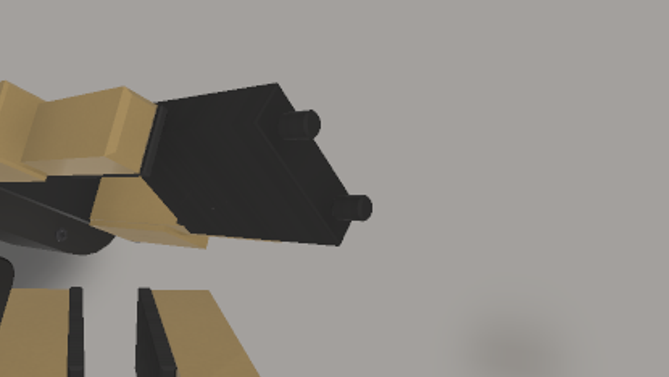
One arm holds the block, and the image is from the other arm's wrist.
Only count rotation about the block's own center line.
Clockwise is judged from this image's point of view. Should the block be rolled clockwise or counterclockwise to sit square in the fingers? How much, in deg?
counterclockwise, 21.1°
